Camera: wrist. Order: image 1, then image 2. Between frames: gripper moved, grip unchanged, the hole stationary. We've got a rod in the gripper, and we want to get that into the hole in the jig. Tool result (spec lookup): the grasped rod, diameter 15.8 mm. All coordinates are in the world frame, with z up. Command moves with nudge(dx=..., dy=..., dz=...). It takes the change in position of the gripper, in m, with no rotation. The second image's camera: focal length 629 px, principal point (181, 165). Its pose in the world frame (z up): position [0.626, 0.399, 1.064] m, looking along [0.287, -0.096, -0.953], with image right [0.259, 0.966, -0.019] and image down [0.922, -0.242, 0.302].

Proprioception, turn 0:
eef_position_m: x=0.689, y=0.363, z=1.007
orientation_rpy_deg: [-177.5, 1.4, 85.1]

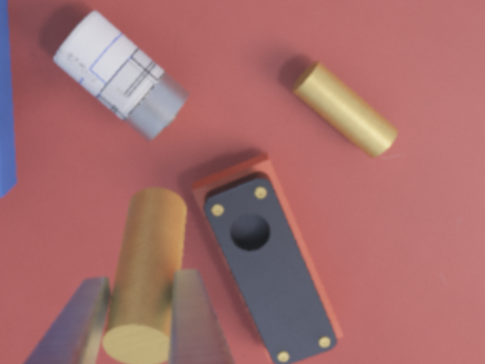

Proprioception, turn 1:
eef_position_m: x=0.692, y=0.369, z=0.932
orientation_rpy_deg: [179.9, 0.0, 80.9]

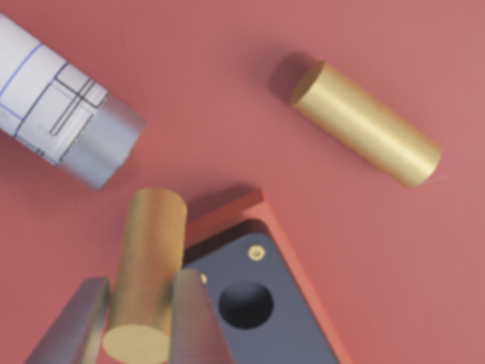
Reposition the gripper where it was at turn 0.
nudge(dx=-0.003, dy=-0.006, dz=0.075)
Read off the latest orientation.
[179.9, 0.0, 80.9]
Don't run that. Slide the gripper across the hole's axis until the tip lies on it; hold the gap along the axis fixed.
nudge(dx=0.037, dy=0.016, dz=0.000)
